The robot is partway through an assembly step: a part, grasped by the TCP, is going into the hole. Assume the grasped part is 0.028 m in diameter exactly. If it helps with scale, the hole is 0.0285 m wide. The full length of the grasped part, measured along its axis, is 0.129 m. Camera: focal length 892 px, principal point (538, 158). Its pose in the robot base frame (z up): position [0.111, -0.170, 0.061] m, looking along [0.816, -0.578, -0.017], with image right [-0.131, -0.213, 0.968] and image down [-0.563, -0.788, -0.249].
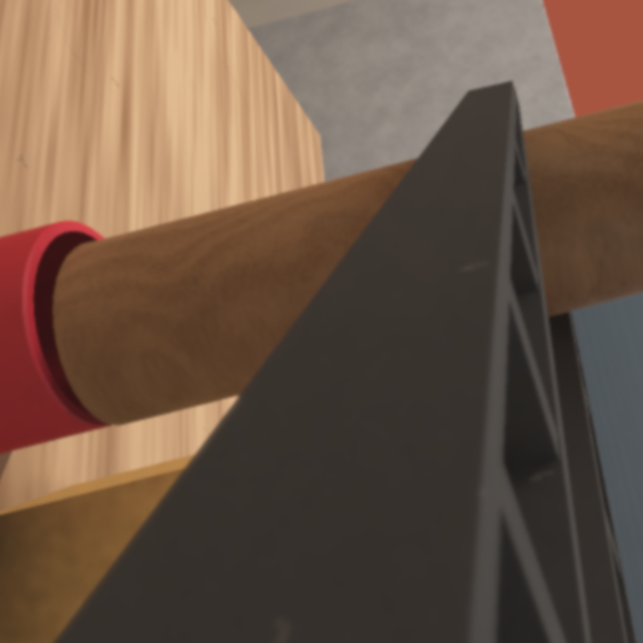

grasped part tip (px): (109, 332)
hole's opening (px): (92, 321)
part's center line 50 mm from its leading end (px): (427, 250)
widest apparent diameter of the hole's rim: 187 px
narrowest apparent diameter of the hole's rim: 103 px
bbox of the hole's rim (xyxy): [33, 230, 141, 415]
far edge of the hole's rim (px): (137, 310)
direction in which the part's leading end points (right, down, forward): [-0.97, 0.25, 0.02]
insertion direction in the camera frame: [-0.97, 0.25, 0.02]
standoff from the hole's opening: 2.4 mm
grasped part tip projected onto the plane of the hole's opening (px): (94, 336)

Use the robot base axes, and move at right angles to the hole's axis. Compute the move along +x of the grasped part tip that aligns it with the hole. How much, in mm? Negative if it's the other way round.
1.6

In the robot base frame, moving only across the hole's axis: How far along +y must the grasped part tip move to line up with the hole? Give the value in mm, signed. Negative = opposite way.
1.6

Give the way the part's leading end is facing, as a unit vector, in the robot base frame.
[0.00, 0.00, -1.00]

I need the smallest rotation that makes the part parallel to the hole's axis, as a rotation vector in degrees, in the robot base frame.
[0, 0, 0]

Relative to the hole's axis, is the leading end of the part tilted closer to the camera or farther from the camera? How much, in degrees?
0.0°
